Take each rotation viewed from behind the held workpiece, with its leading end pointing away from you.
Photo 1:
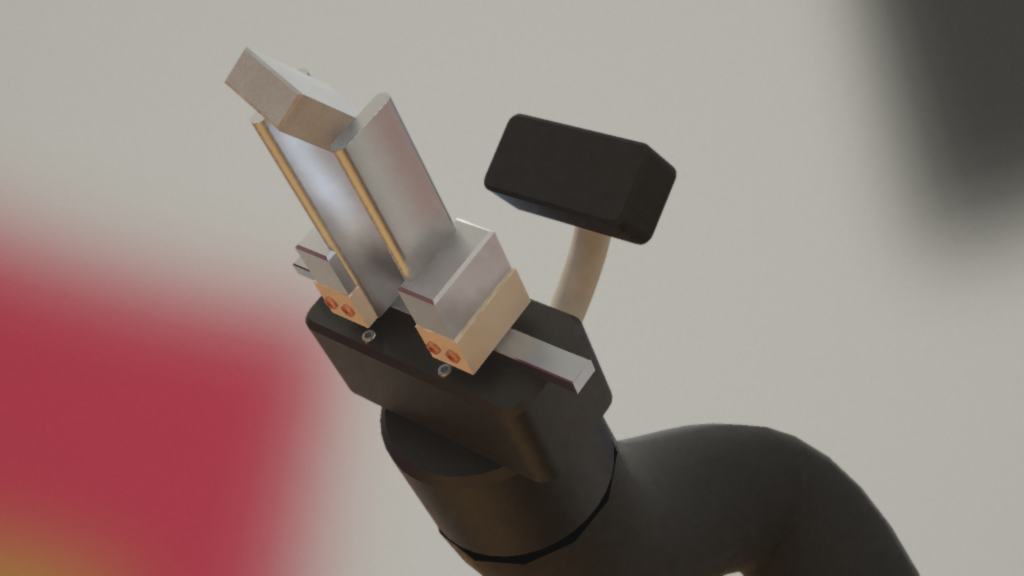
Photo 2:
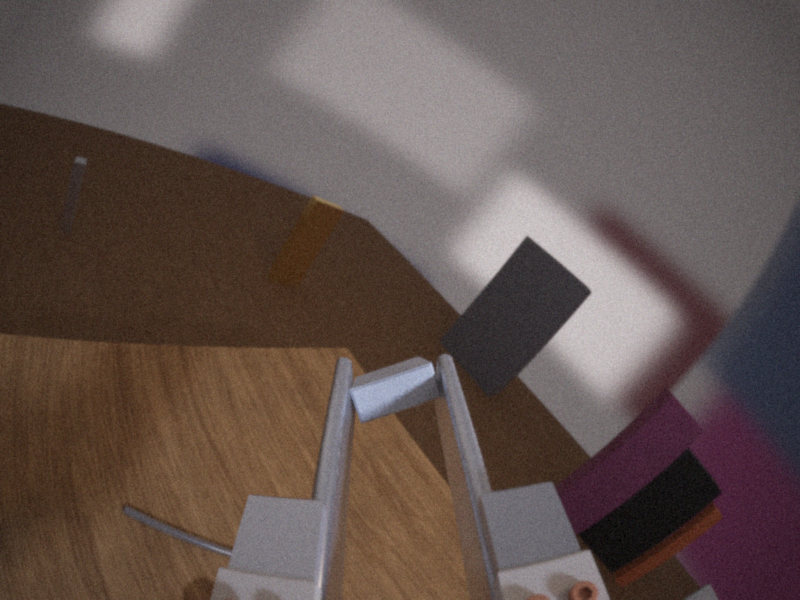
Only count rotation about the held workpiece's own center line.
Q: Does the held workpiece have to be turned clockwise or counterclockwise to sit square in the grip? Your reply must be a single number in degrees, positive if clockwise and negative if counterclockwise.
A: 16.6
